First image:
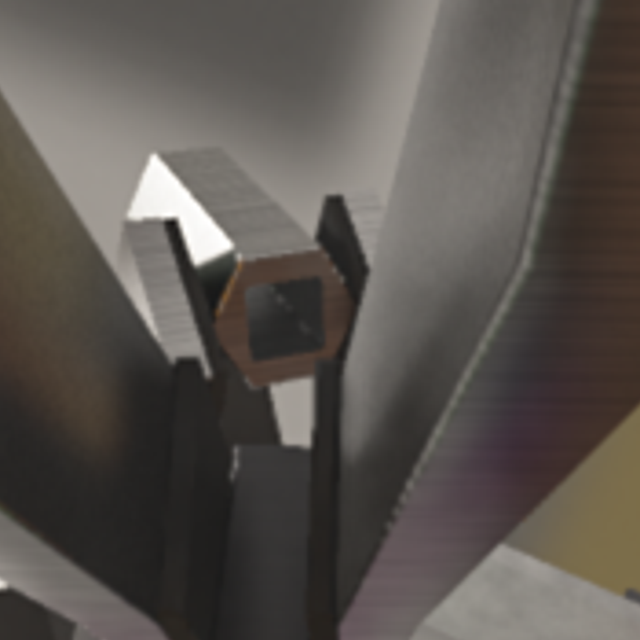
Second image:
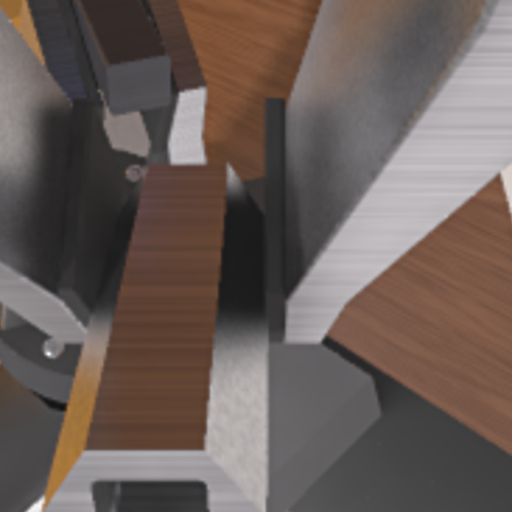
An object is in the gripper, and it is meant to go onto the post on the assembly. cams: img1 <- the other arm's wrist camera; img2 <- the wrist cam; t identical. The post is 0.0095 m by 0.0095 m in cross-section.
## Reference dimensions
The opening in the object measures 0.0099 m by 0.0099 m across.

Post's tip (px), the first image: [283, 478]
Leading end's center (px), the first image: [286, 319]
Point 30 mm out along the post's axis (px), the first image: [298, 309]
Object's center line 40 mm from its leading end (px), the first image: [201, 218]
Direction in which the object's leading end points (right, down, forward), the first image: [0.38, 0.53, -0.75]
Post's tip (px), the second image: [139, 86]
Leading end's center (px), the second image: [192, 220]
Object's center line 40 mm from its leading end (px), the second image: [159, 466]
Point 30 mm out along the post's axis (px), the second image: [207, 228]
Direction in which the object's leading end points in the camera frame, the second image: [0.00, -0.59, 0.81]
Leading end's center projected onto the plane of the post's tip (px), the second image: [130, 86]
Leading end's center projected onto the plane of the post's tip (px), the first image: [269, 480]
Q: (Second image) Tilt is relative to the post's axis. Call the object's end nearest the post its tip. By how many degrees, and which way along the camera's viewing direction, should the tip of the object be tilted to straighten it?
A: 19° toward the camera
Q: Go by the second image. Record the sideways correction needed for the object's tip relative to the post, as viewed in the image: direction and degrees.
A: Left, 18°
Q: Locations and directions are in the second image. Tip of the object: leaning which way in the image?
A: Right
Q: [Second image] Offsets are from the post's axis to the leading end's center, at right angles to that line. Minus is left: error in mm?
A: -1.3 mm
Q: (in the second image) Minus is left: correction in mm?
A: 1.3 mm
